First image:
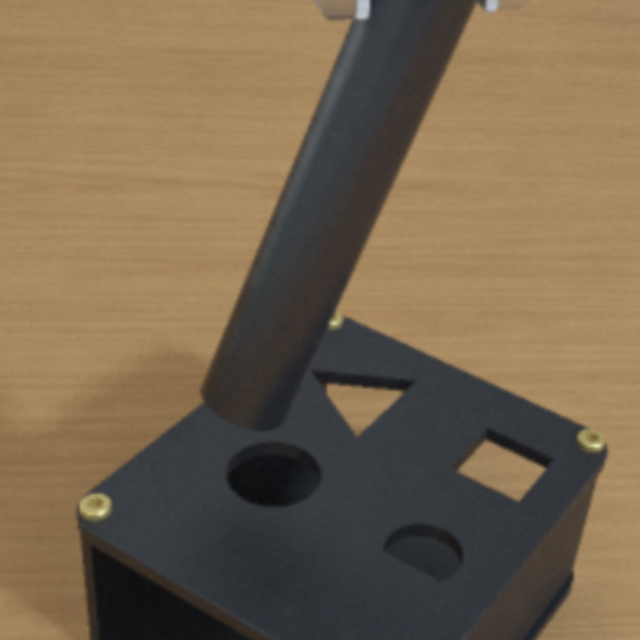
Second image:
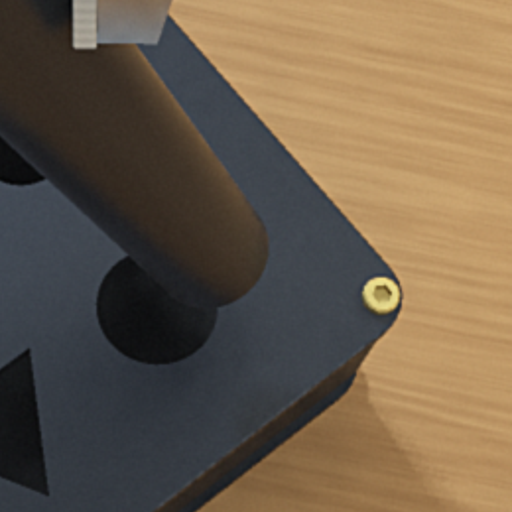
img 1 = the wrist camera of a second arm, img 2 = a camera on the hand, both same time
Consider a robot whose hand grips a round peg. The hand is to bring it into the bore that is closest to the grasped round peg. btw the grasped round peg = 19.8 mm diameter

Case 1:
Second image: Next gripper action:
Tilt the round peg's tail end 19 degrees right and 6 degrees to the far side, pivoting on its lower end. Move the round peg 7.5 mm left and 3.0 mm to the near side. Then push it straight in.
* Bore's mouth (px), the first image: [273, 473]
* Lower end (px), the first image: [243, 402]
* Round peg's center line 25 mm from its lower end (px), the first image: [284, 308]
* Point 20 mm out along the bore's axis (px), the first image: [276, 408]
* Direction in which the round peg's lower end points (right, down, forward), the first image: [-0.40, 0.79, 0.46]
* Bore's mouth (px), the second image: [157, 306]
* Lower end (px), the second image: [211, 251]
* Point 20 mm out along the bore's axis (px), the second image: [162, 268]
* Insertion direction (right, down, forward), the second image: [-0.04, 0.27, 0.96]
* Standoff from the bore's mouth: 24.4 mm
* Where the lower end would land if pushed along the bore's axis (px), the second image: [200, 298]
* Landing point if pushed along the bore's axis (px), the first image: [242, 483]
